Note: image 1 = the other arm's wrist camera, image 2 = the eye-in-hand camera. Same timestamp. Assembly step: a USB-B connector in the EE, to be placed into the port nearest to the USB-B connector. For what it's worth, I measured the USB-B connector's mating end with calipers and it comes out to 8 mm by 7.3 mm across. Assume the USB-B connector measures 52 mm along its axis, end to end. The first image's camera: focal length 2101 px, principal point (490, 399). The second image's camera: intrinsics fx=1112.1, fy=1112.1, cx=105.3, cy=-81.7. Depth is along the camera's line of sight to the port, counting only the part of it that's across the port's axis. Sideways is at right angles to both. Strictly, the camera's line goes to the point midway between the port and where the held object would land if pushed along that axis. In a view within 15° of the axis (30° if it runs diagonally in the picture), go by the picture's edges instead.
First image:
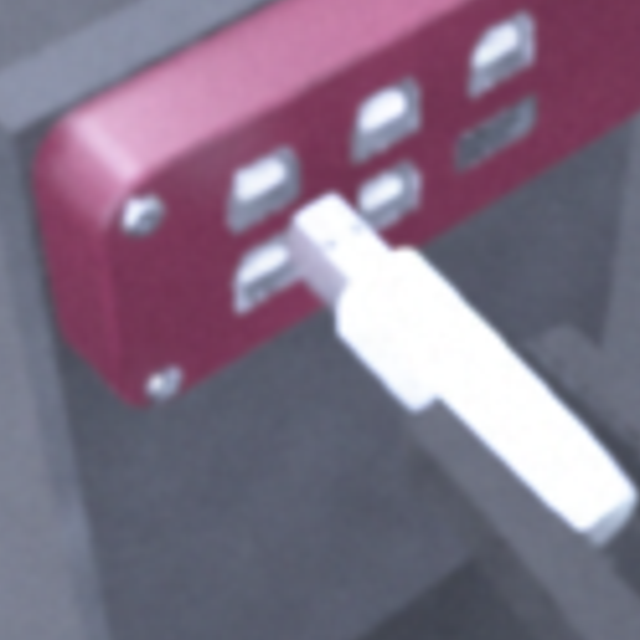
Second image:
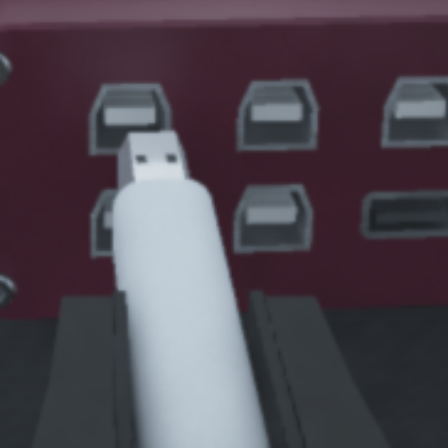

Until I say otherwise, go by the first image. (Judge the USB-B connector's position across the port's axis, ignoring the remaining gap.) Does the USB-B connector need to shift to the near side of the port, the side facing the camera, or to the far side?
near
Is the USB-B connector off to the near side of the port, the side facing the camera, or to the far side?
far
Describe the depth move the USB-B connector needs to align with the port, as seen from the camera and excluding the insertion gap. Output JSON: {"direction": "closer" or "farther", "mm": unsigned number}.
{"direction": "closer", "mm": 3}
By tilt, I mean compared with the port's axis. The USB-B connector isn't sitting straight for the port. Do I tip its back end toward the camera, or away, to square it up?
Toward
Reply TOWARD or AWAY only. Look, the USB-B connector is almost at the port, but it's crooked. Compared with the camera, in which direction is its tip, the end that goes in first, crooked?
TOWARD
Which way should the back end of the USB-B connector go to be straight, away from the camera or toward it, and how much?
Toward the camera, 7.3 degrees.
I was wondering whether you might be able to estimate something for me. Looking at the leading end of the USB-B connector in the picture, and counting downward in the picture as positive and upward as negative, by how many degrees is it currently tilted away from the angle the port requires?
-3.8°
